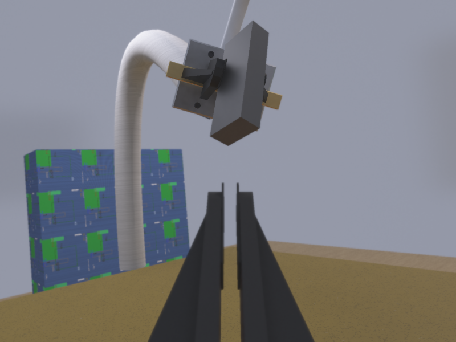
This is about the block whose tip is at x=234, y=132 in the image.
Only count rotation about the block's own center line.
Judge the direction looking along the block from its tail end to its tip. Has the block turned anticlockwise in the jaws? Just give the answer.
yes
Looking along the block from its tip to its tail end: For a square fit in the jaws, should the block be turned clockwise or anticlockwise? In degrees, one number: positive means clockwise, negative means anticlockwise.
-24
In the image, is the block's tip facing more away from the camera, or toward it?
toward
